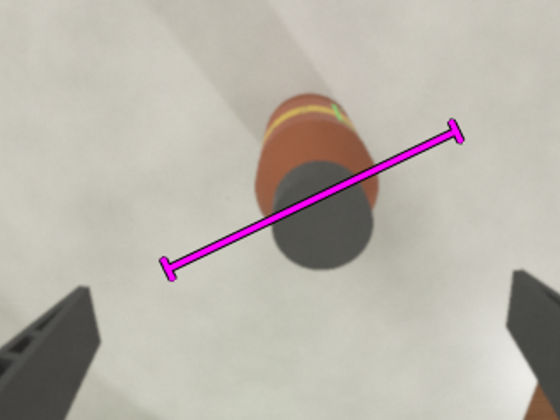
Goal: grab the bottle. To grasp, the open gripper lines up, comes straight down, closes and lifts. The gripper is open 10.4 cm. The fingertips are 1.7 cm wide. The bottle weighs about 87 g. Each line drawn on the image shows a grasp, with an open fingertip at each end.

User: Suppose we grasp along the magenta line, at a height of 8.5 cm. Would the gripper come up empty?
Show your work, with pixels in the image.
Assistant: Open fingertips: (167, 269) and (456, 131)
Way in: clear.
The fingers overlap it by 2.3 cm from their tips.
Width at the pads: 3.2 cm
Once gripped, the pads press on it about 25° from head-on.
Weight: about 87 g
Center of mass: (313, 164), 0.1 cm horizontally from the middle of where it's gripped
The pads can hold that.
Answer: No.
